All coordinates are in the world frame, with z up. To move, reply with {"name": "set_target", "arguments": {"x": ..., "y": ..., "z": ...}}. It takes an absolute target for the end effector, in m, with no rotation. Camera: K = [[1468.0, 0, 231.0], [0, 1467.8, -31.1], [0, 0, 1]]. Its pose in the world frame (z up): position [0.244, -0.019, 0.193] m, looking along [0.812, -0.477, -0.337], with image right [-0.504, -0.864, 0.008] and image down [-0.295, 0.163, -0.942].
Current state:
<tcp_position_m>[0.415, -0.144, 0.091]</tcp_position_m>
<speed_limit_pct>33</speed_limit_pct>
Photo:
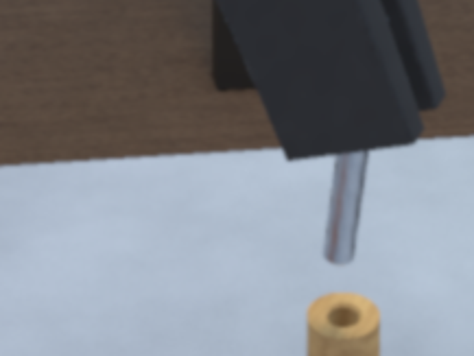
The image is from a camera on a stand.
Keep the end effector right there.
{"name": "set_target", "arguments": {"x": 0.415, "y": -0.144, "z": 0.091}}
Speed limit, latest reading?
33%
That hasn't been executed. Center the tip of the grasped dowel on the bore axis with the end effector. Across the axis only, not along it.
{"name": "set_target", "arguments": {"x": 0.415, "y": -0.145, "z": 0.091}}
